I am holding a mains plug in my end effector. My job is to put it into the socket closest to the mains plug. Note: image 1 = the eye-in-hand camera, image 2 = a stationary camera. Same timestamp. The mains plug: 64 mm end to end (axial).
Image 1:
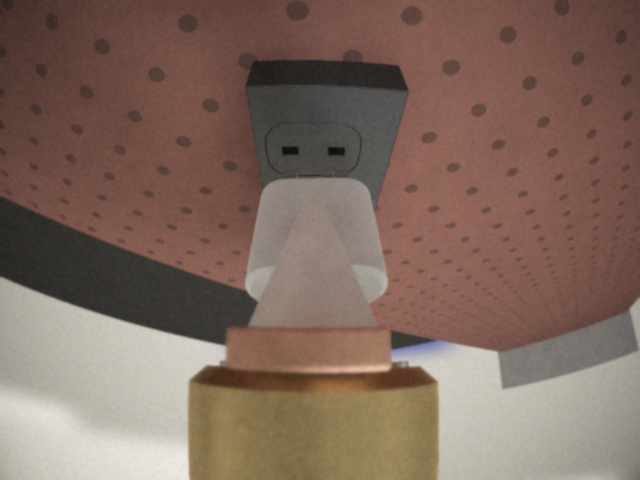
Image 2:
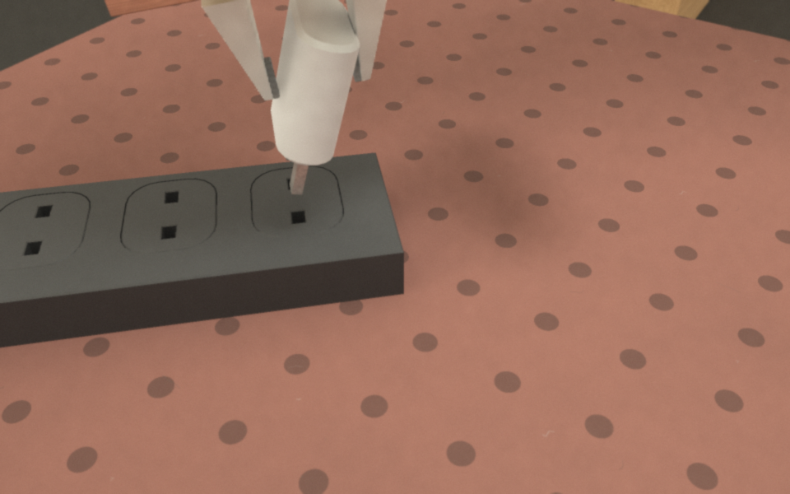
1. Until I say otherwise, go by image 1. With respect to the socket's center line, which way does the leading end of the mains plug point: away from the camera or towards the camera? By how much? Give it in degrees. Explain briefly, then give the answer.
If it were straight, the mains plug would be seen about 48° from end-on
It's seen about 33° from end-on
Its tail end leans 48 - 33 = 15° towards the camera, so its leading end points away from the camera
So: away, 15°

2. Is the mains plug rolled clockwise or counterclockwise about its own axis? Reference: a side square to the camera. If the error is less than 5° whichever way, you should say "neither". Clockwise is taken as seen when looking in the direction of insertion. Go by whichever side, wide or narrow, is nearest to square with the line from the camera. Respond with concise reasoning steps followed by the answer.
Across its leading end, its midline runs from (283, 173) to (347, 172)
Square to the camera, that would run from (283, 173) to (347, 172)
So it's rolled about 0°
So: neither

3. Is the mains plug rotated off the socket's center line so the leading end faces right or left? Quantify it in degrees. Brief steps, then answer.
Leading end at (315, 173)
10 mm back along its center line: (315, 185)
If it were straight, that would be at (315, 190)
The difference has a component of 0.2 px right
At about 2.36 px/mm, that's 0.2 / 2.36 = 0.1 mm
Its tail end leans asin(0.1 / 10) = 1° that way, so its leading end points left
So: left, 1°
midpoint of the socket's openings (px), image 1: (313, 151)
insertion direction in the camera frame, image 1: [0.00, -0.87, 0.49]
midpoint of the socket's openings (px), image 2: (296, 199)
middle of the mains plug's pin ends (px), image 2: (292, 173)
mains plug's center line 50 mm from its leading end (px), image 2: (316, 55)
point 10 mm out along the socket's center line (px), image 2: (293, 179)
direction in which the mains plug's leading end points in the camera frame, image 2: [-0.25, 0.75, 0.62]
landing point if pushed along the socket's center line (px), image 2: (296, 201)
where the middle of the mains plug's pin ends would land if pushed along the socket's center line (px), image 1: (315, 151)

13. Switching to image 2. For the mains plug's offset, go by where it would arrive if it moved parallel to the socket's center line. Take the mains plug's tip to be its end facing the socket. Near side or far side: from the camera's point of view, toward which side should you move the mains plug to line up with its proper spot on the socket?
Far side

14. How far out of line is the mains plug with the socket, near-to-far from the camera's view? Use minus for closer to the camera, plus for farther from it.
-1.1 mm
